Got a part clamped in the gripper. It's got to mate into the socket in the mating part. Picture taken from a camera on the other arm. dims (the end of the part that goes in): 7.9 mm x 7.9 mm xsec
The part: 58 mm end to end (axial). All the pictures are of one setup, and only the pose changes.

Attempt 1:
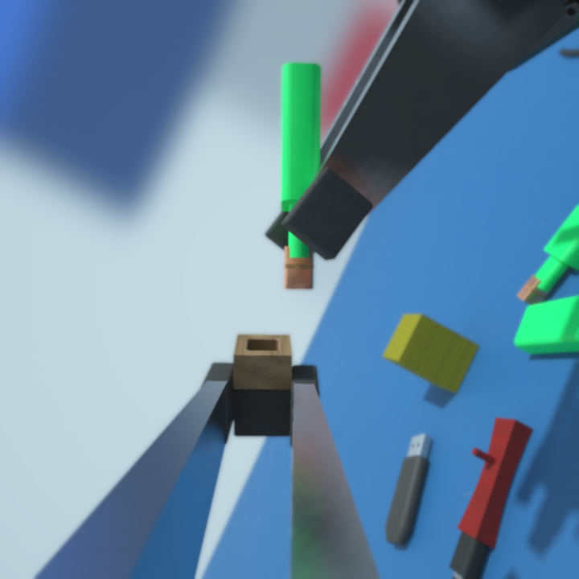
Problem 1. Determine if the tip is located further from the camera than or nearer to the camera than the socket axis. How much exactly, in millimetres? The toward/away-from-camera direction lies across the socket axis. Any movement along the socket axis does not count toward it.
Further, 6.6 mm
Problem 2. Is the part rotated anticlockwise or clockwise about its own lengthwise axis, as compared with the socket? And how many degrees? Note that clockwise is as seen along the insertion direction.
Clockwise, 1°
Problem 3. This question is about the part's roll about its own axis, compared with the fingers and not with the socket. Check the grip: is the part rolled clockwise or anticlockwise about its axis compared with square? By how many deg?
Clockwise, 11°

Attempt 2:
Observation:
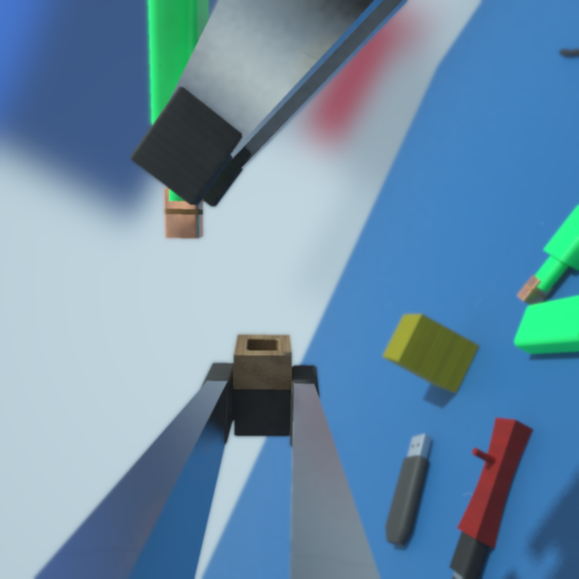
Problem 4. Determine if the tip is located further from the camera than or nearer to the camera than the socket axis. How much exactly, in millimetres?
Nearer, 4.1 mm
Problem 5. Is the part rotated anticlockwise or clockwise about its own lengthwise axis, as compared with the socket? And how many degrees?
Clockwise, 1°
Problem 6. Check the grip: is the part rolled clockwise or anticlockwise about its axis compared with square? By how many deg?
0°

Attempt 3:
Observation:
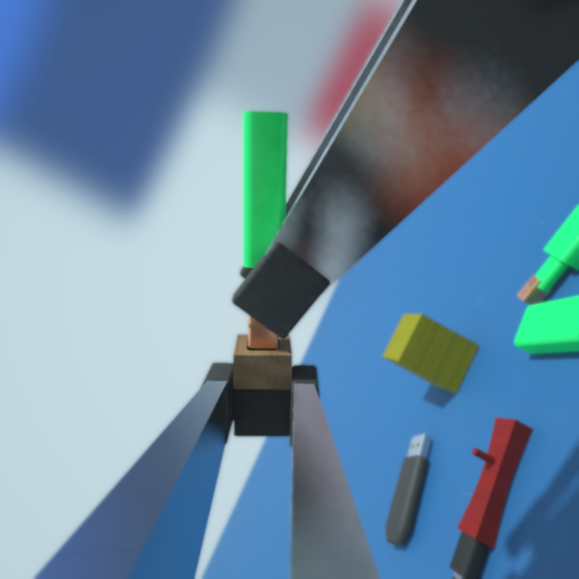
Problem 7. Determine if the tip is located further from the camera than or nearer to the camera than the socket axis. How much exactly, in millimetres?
0.0 mm
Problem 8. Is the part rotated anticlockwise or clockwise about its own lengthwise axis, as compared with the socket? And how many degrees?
0°
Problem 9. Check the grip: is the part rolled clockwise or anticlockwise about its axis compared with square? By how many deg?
0°

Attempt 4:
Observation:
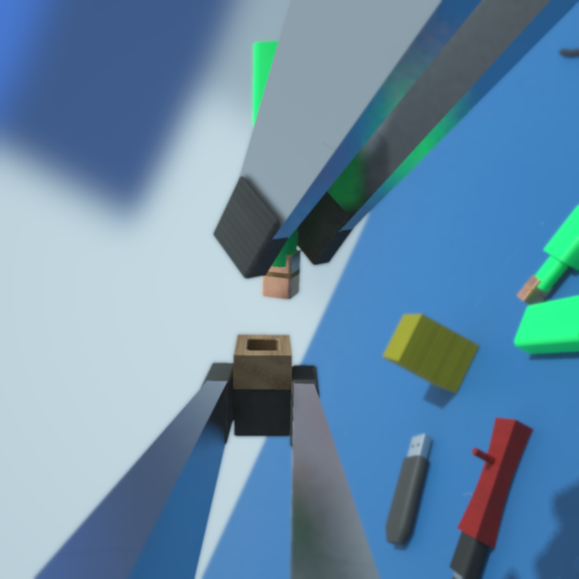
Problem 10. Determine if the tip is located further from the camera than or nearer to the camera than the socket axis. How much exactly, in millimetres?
Nearer, 0.5 mm
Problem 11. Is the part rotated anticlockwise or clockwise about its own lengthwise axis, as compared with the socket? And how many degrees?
Clockwise, 22°
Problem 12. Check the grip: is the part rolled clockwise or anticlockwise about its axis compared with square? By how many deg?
Anticlockwise, 25°
